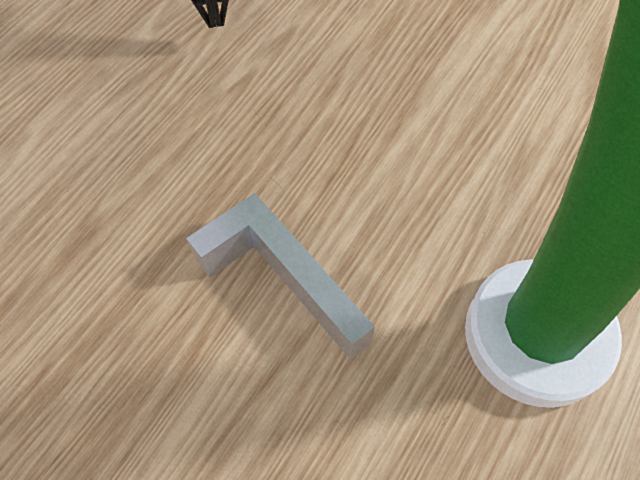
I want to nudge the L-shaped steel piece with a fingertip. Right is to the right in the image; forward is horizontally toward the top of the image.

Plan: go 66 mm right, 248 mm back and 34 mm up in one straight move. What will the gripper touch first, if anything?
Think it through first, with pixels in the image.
Path of the gripper's tip: (215, 21) to (291, 302)
Height above the table: 28 mm to 62 mm
Nothing is in the way.
Answer: Nothing
